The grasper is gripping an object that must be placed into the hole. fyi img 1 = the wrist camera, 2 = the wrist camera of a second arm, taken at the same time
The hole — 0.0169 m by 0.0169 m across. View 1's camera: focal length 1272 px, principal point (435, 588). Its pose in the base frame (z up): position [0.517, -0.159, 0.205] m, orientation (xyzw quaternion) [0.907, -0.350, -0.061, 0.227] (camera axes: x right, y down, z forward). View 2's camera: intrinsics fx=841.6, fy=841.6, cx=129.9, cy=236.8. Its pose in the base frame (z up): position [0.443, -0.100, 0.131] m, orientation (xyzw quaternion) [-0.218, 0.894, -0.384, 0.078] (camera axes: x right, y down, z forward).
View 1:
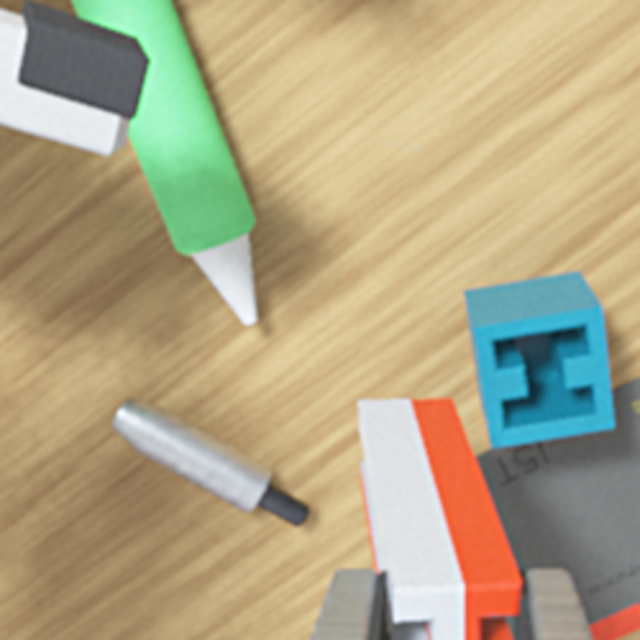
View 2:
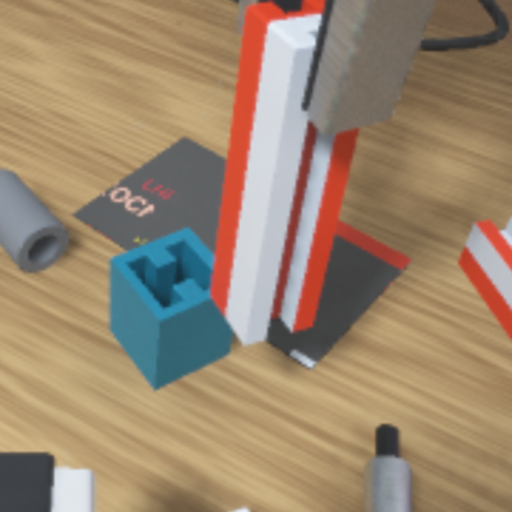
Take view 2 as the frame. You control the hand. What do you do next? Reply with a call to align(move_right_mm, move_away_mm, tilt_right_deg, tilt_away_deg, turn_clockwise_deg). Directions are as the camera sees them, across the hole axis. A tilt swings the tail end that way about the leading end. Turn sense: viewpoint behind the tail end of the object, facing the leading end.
align(-20.4, 17.4, 1, -4, -9)
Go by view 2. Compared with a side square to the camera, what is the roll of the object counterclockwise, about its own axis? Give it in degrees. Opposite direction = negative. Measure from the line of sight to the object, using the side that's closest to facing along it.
36
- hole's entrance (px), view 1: (545, 378)
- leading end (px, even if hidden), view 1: (405, 441)
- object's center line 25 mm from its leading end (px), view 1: (421, 501)
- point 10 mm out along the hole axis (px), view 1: (552, 396)
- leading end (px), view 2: (259, 312)
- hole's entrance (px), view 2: (174, 271)
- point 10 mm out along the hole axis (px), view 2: (177, 241)
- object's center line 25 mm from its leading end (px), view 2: (276, 222)
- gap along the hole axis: 9 mm
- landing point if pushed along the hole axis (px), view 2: (254, 339)
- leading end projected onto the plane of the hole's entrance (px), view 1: (404, 424)
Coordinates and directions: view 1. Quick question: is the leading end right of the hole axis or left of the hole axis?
left
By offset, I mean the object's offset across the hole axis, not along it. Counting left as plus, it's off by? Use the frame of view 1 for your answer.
27 mm
